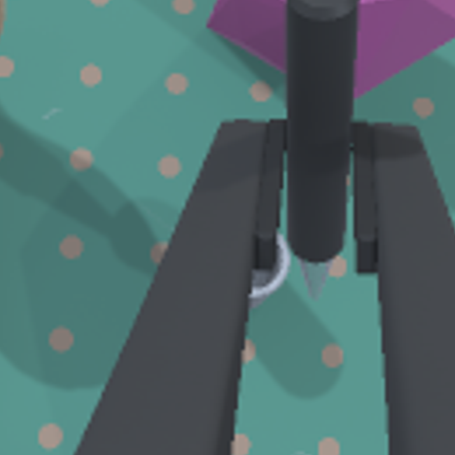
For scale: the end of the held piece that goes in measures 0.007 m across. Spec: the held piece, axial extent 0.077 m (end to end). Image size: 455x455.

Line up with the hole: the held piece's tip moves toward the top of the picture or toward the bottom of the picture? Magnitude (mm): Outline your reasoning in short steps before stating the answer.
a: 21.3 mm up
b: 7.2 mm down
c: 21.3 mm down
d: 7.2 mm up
Tip at (314, 295), hole at (252, 258)
Gap along the axis ≈ 10.3 mm
Pushed straight in, it lands at (303, 303)
Its miss has a component of 43.6 px toward the bottom of the picture
Scale that way ≈ 6.02 px/mm
Offset = 43.6 / 6.02 = 7.2 mm
So: d
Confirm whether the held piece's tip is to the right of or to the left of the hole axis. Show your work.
Tip at (314, 295), hole at (252, 258)
Gap along the axis ≈ 10.3 mm
Pushed straight in, it lands at (303, 303)
Its miss has a component of 51.9 px to the right
Scale that way ≈ 5.89 px/mm
Offset = 51.9 / 5.89 = 8.8 mm
So: Right
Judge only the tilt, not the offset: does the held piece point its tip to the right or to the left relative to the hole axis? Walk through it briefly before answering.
Tip at (314, 295)
50 mm back along its center line: (319, 119)
If it were straight, that would be at (386, 242)
The difference has a component of 61.5 px to the left
At about 7.66 px/mm, that's 61.5 / 7.66 = 8.0 mm
Its upper end leans asin(8.0 / 50) = 9° that way, so its tip points to the right
So: Right
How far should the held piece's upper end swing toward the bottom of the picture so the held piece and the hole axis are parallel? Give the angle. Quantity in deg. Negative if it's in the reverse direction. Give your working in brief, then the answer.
Tip at (314, 295)
50 mm back along its center line: (319, 119)
If it were straight, that would be at (386, 242)
The difference has a component of 125.3 px toward the top of the picture
At about 7.7 px/mm, that's 125.3 / 7.7 = 16.3 mm
Its upper end leans asin(16.3 / 50) = 19° that way, so its tip points toward the bottom of the picture
So: 19
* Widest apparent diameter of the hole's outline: 61 px
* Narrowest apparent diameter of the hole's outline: 60 px
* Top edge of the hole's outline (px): (253, 228)
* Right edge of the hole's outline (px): (282, 259)
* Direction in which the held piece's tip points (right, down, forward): [-0.03, 0.63, 0.78]
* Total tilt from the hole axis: 21°
